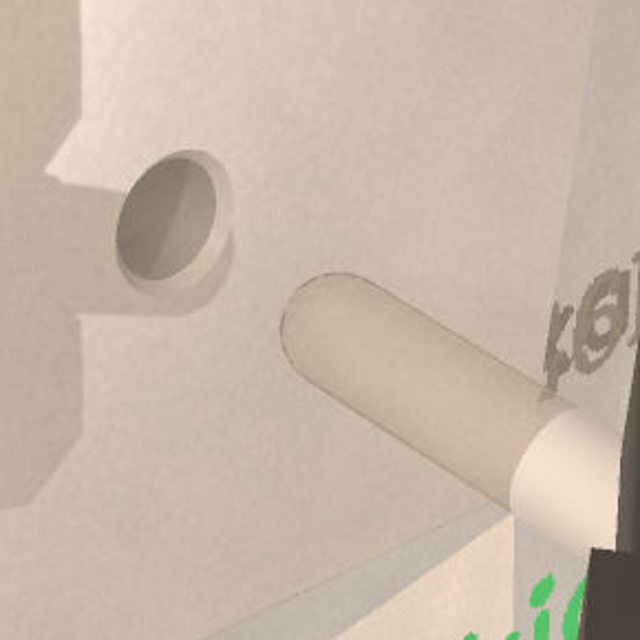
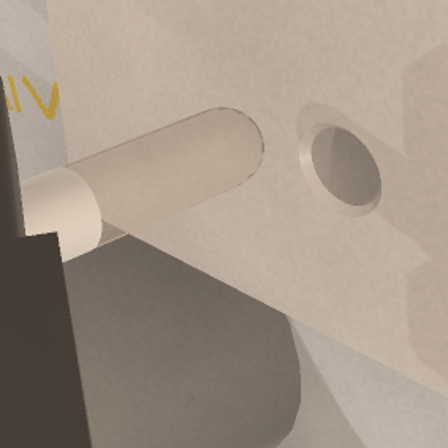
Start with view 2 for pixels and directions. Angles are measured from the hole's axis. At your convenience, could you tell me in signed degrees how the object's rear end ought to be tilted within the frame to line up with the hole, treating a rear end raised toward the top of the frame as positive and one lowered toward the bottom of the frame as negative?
-6°
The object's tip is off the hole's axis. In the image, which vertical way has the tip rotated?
Down
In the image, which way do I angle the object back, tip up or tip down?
Tip up
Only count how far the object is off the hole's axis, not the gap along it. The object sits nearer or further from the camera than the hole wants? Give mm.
Further, 0.9 mm.
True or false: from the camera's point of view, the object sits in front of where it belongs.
False
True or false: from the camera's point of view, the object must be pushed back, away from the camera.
False
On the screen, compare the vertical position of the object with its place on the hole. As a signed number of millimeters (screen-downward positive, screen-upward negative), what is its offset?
-7.9 mm
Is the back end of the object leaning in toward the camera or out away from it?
toward
